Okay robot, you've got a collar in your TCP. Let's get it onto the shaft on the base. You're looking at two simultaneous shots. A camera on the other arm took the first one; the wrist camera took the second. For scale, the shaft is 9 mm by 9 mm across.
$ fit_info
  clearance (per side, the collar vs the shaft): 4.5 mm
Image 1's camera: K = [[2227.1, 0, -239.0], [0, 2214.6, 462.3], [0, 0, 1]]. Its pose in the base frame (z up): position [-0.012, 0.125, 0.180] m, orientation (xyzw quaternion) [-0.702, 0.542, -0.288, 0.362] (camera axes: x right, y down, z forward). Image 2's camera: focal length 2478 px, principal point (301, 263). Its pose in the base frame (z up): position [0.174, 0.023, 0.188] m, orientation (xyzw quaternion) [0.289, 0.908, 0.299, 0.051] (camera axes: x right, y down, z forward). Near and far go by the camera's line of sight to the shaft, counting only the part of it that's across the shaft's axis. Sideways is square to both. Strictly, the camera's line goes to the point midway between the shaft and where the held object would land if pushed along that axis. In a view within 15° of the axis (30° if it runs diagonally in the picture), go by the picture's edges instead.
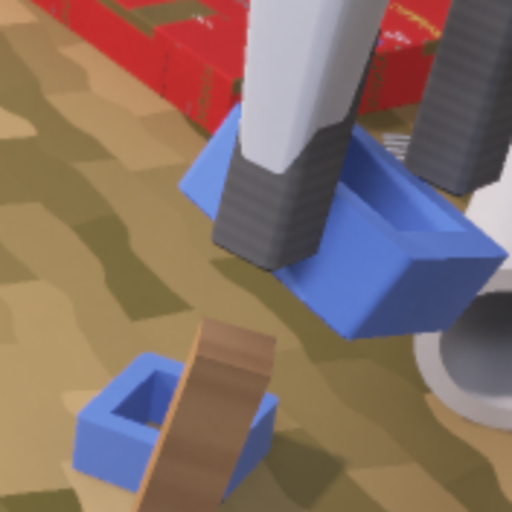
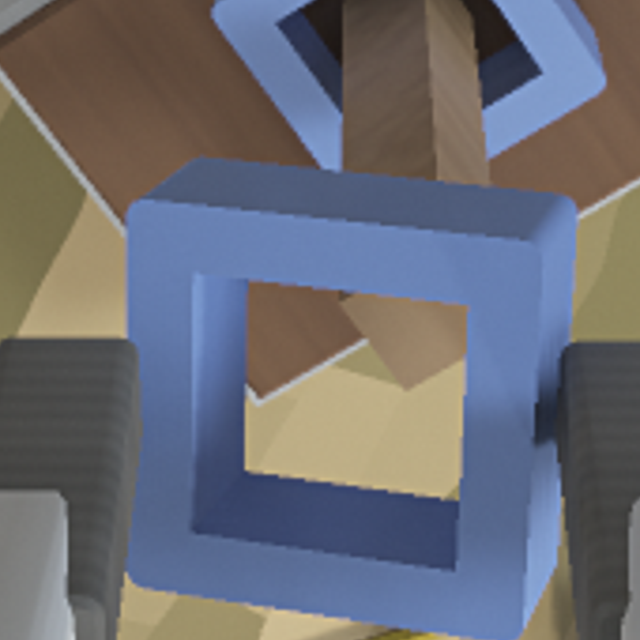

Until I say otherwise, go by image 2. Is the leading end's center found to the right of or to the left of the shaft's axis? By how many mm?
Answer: 3.7 mm left

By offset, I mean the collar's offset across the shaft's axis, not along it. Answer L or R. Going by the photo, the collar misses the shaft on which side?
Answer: L

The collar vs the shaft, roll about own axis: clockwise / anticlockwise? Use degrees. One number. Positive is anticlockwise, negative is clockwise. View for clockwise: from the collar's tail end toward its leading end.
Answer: -34

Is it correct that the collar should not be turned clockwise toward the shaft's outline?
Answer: Yes

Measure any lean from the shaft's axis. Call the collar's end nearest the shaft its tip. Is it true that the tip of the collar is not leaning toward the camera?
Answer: Yes

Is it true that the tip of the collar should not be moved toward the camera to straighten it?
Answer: No

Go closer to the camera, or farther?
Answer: Farther.
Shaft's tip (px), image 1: (236, 345)
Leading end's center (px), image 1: (313, 260)
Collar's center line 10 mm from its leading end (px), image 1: (367, 191)
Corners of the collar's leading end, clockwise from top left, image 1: (173, 185), (286, 188), (449, 332), (345, 342)
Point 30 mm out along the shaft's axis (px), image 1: (322, 124)
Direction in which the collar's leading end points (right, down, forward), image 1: [-0.48, 0.73, 0.48]
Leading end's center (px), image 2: (372, 365)
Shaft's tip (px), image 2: (423, 318)
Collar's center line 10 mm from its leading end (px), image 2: (331, 415)
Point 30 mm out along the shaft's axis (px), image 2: (434, 541)
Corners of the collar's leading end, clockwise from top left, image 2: (186, 153), (579, 194), (557, 575), (182, 521)
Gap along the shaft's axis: 12.9 mm
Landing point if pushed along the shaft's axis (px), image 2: (371, 279)
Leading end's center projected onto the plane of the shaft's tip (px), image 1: (277, 351)
